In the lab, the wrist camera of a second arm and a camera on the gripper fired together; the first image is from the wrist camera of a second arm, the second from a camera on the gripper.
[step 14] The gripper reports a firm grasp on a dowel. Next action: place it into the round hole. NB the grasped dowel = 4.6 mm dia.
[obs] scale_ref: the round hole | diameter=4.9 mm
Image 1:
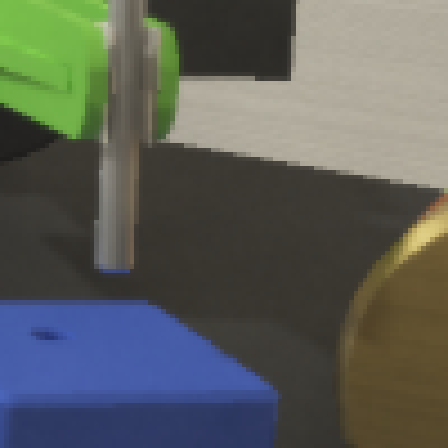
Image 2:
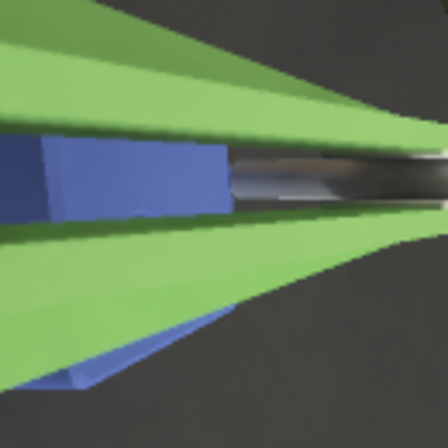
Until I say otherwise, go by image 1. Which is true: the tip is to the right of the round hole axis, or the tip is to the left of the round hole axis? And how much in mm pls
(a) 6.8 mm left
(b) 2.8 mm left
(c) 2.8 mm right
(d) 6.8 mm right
d
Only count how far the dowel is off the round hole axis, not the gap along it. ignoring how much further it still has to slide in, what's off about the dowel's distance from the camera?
it's too close
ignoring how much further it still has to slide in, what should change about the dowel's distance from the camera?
make it farther
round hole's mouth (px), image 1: (52, 334)
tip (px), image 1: (114, 271)
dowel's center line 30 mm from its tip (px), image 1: (125, 24)
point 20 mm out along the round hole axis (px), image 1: (67, 177)
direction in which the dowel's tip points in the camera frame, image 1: [-0.03, 0.98, 0.18]
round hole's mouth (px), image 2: (144, 233)
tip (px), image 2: (233, 179)
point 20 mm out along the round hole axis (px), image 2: (304, 227)
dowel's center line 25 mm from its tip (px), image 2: (433, 179)
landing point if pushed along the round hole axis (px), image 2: (160, 182)
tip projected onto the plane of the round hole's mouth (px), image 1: (106, 345)
